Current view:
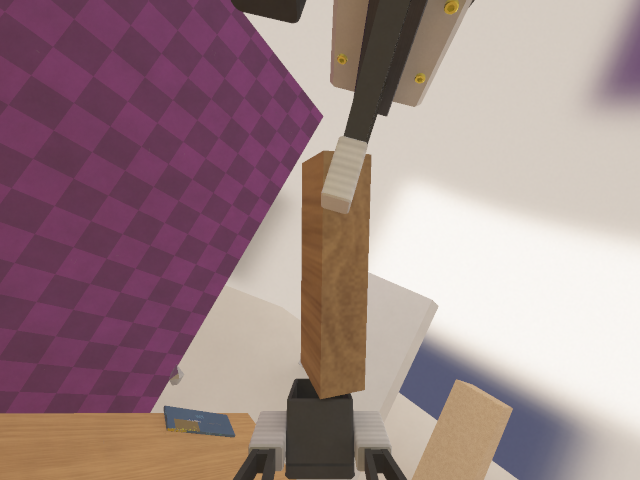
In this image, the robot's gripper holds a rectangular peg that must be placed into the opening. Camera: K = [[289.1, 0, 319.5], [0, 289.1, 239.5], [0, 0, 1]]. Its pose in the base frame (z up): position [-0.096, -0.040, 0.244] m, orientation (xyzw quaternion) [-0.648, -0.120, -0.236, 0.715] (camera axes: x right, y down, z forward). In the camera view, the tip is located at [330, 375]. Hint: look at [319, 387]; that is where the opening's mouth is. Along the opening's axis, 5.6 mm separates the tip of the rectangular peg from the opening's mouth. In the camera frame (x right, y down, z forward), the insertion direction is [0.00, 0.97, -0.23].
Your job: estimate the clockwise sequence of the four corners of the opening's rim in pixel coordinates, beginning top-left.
[297, 379], [342, 379], [348, 398], [291, 398]

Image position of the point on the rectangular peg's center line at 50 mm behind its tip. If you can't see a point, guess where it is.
[332, 246]

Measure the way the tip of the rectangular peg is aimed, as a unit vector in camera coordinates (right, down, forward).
[-0.01, 1.00, 0.09]

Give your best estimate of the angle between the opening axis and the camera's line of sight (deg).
76°

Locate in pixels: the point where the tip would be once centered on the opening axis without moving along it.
[319, 372]

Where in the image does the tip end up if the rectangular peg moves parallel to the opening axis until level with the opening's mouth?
[330, 391]

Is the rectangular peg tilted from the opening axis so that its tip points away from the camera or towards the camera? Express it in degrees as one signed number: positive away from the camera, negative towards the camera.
19

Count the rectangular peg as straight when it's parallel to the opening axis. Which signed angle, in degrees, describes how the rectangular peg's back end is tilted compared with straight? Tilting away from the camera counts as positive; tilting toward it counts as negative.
-19°

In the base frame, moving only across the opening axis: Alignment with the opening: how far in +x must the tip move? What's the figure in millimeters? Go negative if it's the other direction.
-2

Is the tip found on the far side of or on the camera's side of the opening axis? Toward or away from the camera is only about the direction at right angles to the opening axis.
Camera's side

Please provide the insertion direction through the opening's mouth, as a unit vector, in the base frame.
[0.45, -0.18, -0.88]

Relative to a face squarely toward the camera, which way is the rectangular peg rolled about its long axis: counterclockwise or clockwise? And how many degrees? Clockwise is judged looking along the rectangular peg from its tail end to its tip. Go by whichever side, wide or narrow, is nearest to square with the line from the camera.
Counterclockwise, 21°

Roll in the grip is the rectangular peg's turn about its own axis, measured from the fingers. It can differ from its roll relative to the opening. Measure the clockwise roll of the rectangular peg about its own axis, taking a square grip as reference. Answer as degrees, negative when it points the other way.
-19

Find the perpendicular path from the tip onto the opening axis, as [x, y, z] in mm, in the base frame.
[-2.2, 5.3, -2.2]

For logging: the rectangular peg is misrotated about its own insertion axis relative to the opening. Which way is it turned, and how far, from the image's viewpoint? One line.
counterclockwise 19 degrees

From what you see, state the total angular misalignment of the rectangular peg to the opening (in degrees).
19°
